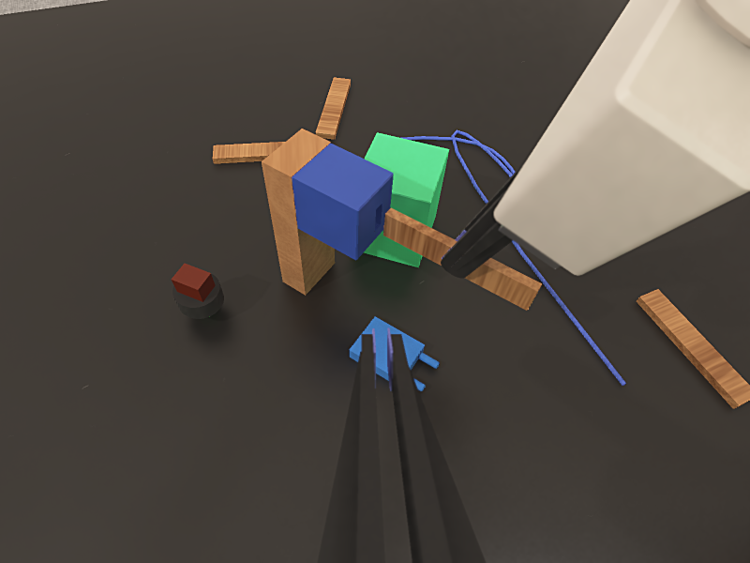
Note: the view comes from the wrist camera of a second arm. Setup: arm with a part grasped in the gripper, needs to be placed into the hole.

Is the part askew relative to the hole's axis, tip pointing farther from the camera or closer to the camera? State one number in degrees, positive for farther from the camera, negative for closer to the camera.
-0.1
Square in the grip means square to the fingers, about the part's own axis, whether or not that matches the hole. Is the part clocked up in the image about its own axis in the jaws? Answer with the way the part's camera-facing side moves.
yes
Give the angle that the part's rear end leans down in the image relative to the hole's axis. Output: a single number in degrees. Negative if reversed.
+0.1
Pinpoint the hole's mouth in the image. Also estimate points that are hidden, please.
[378, 217]
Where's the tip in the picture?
[386, 221]
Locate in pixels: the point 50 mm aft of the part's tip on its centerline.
[471, 265]
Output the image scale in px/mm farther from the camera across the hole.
0.7
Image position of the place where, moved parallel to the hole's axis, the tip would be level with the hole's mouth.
[378, 217]
